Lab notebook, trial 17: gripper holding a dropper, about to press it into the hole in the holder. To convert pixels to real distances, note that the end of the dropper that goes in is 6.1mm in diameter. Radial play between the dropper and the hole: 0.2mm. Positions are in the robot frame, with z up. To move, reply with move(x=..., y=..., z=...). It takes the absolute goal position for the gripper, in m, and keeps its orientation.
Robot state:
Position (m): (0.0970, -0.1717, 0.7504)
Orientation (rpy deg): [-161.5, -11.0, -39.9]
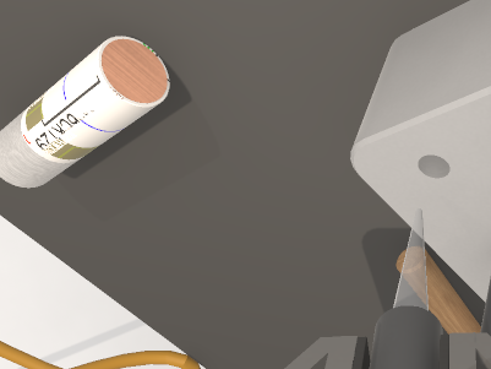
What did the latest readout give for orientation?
[-161.5, -11.0, -39.9]
